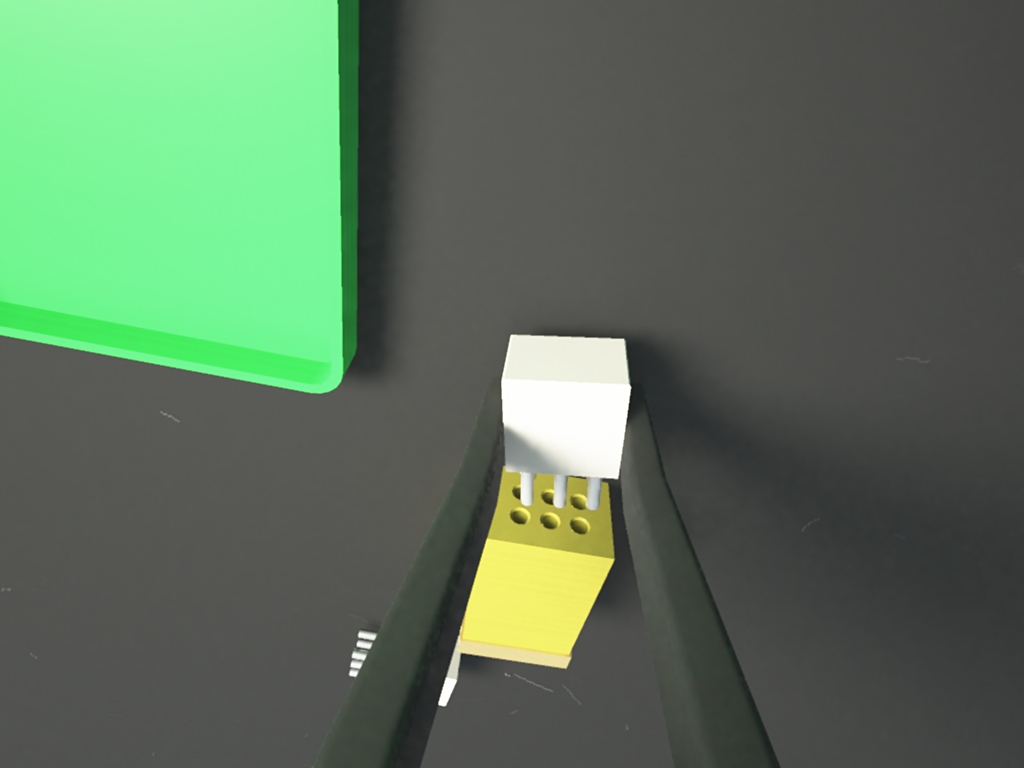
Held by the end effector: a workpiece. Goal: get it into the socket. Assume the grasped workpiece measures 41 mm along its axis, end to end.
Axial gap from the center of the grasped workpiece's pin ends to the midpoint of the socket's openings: 10.6 mm
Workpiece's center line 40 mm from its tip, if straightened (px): (601, 365)
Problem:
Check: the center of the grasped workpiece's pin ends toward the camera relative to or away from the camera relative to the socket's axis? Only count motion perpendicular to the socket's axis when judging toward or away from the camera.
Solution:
Toward
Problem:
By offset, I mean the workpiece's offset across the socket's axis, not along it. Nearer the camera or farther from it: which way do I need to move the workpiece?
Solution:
Farther from it.
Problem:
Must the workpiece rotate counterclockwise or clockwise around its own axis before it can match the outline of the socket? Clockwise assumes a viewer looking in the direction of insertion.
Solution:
Counterclockwise
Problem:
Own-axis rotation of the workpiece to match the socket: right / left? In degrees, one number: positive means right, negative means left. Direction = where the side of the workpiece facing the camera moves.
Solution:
2
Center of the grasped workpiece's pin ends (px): (560, 490)
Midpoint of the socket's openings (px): (550, 508)
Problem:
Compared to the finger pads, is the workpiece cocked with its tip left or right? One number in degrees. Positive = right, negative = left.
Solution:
0
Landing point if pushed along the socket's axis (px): (552, 516)
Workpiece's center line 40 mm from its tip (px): (566, 360)
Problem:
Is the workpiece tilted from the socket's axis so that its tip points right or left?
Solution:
Right
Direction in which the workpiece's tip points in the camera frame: [0.02, 0.79, 0.61]
